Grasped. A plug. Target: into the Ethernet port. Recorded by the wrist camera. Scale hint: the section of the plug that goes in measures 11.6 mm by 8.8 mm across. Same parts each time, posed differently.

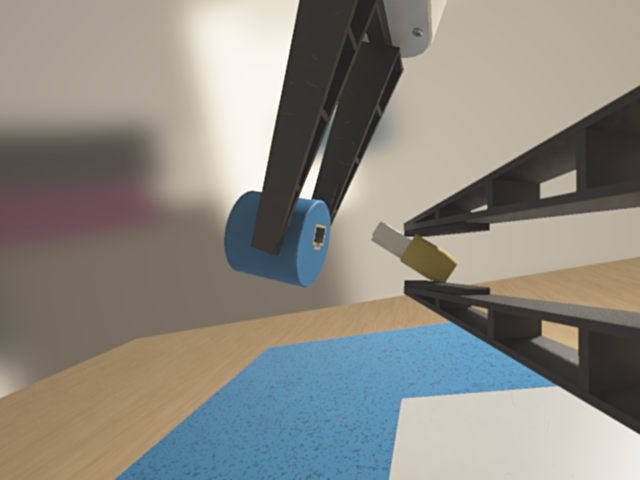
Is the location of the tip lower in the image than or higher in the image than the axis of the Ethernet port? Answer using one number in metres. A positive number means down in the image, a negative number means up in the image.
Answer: -0.0070

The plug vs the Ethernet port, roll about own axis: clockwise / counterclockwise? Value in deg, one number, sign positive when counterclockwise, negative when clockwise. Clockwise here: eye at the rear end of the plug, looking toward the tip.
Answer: 0

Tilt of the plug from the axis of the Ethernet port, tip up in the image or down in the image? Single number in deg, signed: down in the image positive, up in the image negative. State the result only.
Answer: -21

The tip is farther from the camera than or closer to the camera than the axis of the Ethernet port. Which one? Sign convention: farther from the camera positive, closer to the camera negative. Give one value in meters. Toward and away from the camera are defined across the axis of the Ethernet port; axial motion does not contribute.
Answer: -0.0011
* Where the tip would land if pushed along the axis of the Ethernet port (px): [321, 219]

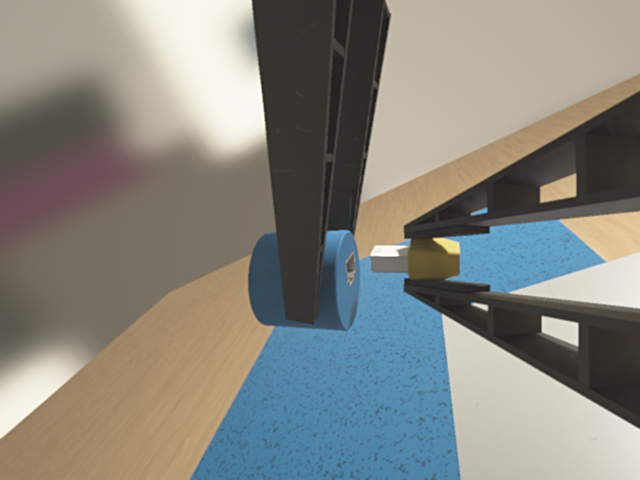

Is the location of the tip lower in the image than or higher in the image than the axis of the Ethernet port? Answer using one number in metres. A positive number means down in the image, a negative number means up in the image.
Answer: -0.0035

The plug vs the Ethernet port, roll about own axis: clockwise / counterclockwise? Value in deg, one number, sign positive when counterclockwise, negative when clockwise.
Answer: 3

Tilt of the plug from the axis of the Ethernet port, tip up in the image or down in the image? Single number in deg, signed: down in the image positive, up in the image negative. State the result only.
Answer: 0

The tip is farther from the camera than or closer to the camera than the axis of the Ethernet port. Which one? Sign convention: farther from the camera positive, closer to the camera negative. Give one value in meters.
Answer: 0.0123
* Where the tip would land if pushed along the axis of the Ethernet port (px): [357, 258]

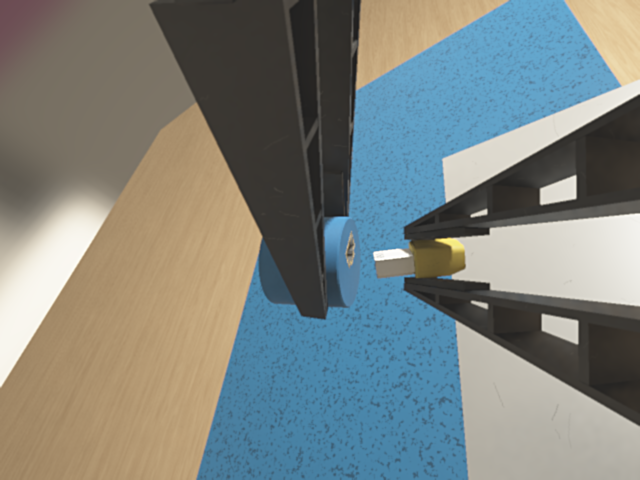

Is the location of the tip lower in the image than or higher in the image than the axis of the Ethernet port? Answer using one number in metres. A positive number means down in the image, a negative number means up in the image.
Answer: 0.0058

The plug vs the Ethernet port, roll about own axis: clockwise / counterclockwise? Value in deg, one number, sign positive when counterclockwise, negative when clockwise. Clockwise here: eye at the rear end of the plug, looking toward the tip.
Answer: -32

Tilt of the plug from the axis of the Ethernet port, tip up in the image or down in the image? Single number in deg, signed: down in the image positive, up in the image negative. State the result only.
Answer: 8

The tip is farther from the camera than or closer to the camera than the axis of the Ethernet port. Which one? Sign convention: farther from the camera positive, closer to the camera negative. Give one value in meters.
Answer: -0.0011
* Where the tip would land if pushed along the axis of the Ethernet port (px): [349, 263]

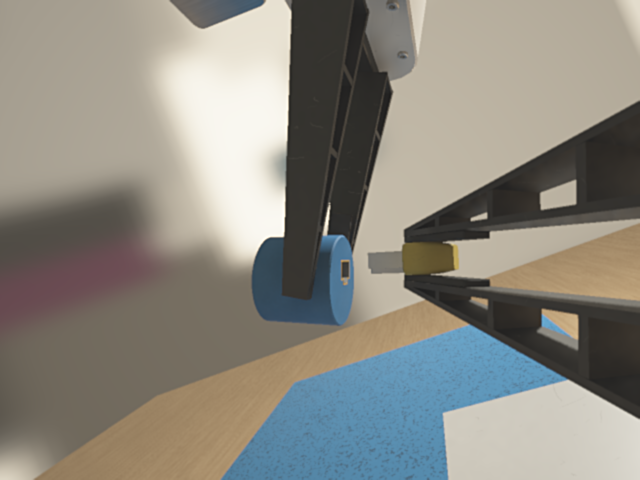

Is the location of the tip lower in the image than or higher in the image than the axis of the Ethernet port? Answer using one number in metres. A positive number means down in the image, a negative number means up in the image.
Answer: -0.0039

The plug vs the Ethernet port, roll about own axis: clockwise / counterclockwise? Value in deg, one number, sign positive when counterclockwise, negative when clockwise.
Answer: -1

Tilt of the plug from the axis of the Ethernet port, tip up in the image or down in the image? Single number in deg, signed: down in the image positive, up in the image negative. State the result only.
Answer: 3

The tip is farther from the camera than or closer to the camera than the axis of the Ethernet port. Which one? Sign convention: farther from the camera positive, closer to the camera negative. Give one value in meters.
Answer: -0.0004
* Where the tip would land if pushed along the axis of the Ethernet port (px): [345, 260]

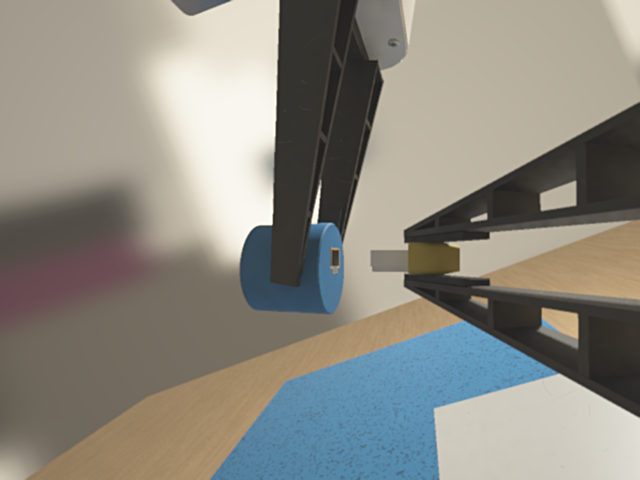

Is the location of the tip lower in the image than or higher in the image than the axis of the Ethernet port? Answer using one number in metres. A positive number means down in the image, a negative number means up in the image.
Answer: 0.0000

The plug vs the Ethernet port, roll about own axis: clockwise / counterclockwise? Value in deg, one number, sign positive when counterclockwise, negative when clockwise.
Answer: 0

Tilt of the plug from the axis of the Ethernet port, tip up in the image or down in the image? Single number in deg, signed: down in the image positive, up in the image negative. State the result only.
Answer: 0

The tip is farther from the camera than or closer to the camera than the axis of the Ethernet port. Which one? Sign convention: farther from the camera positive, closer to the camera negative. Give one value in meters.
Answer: 0.0000
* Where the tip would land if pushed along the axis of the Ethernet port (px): [335, 258]
